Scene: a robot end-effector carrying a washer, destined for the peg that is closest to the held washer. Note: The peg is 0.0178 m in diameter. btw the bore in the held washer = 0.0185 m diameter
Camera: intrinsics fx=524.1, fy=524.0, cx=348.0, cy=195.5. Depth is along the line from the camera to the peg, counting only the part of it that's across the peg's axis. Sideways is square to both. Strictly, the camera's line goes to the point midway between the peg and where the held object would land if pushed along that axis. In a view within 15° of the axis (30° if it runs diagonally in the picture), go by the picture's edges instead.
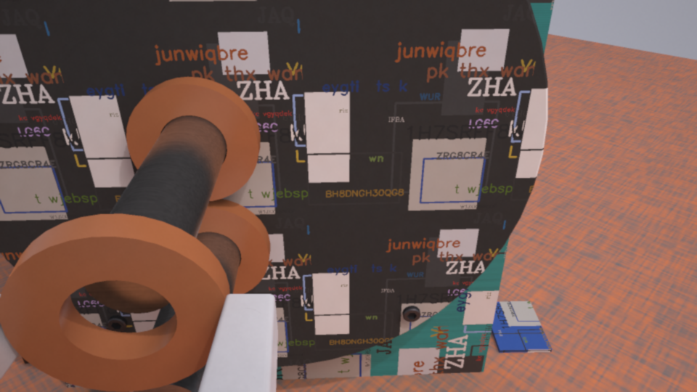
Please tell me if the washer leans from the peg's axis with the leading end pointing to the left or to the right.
left
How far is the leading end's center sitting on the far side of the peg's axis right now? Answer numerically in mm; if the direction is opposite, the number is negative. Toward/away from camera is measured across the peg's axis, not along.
0.0
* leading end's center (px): (126, 295)
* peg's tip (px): (129, 277)
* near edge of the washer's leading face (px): (162, 220)
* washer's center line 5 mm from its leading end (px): (121, 316)
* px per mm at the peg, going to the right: 5.7
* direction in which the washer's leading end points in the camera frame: [-0.16, -0.54, 0.83]
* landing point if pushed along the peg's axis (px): (134, 279)
